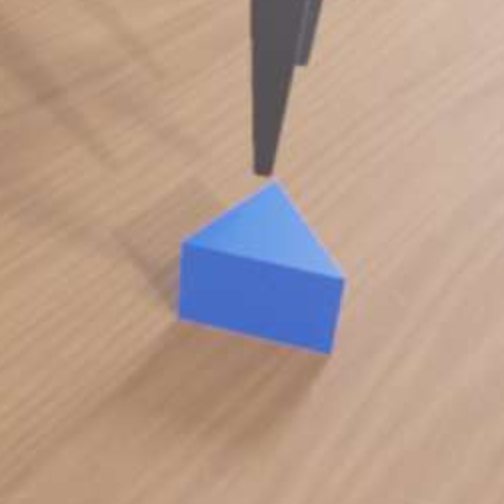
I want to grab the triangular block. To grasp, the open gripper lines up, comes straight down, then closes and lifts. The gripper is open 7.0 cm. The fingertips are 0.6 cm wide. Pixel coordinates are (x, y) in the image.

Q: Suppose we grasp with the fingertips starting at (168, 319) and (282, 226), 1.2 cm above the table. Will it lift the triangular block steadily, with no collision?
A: Yes.
